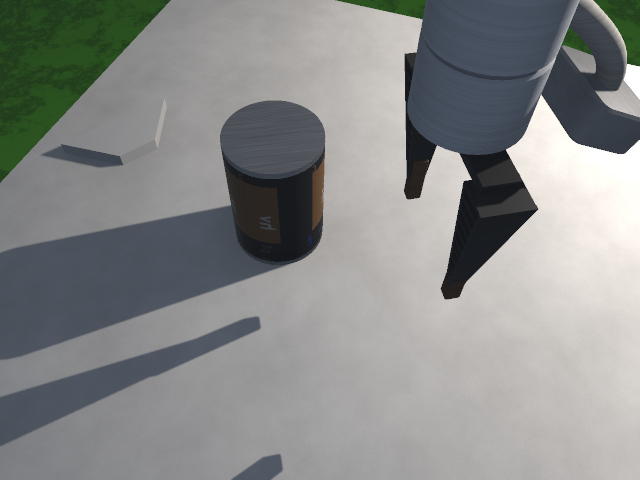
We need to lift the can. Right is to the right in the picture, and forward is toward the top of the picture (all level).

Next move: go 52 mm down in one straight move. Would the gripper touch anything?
No.
